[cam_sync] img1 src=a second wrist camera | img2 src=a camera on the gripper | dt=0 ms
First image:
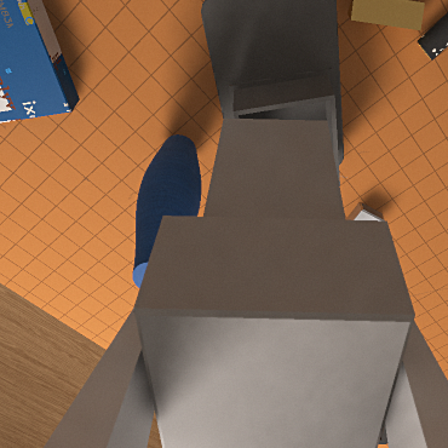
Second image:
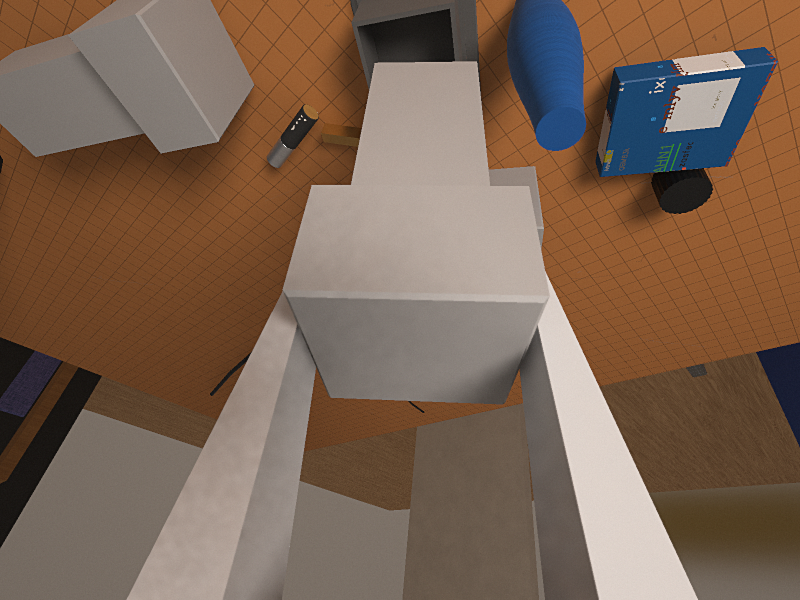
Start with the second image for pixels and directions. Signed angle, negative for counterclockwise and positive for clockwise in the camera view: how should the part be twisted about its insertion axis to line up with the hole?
-9.5°

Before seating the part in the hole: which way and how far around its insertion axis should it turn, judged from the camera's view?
counterclockwise 9.5°

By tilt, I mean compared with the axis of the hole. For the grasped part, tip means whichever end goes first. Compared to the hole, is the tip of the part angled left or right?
Left.

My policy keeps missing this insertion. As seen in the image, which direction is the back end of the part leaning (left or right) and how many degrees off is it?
Right, 3.0 degrees

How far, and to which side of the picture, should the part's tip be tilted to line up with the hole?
3.0° to the right

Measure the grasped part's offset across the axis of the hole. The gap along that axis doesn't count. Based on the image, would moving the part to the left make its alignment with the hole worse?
No

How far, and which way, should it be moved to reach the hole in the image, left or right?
9.0 mm left

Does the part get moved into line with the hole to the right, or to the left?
left

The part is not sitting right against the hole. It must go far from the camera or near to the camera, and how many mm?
Near to the camera, by 4.1 mm.
